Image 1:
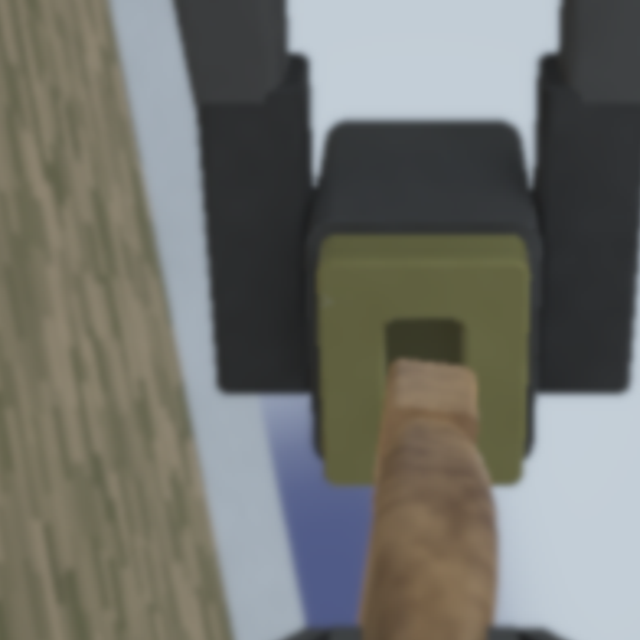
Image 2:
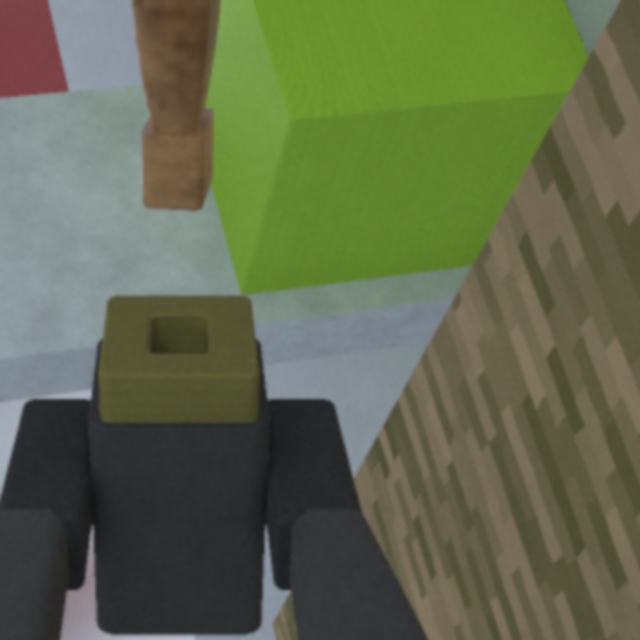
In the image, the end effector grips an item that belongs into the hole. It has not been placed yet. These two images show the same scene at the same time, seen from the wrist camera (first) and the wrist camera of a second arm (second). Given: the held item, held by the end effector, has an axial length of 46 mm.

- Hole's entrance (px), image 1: [423, 379]
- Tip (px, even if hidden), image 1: [424, 422]
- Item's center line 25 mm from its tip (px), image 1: [424, 593]
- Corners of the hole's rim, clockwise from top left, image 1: [383, 322], [463, 322], [462, 434], [384, 434]
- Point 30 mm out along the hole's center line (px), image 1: [423, 547]
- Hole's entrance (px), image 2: [179, 332]
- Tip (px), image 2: [178, 193]
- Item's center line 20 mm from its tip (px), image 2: [178, 19]
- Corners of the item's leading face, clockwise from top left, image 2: [157, 177], [212, 179], [201, 211], [142, 208]
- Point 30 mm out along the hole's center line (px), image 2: [179, 101]
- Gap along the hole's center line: 2.1 cm
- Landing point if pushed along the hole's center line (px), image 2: [178, 353]
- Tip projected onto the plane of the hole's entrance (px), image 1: [424, 318]
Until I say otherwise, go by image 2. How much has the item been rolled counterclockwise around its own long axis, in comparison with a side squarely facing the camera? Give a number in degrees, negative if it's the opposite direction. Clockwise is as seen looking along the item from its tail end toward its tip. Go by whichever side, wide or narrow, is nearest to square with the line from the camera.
-8
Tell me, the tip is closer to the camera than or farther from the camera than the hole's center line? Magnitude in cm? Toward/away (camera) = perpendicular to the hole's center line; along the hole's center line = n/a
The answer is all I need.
Closer, 0.6 cm
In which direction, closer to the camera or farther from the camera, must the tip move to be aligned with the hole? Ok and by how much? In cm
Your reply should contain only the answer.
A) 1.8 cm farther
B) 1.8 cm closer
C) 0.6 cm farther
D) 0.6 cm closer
C
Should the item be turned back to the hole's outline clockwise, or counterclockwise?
counterclockwise
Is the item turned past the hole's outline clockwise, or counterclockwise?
clockwise
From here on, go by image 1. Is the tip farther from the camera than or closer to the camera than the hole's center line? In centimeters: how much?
Closer, 0.6 cm
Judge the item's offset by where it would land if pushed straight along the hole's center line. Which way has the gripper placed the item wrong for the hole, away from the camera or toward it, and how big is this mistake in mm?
Toward the camera, 6 mm.
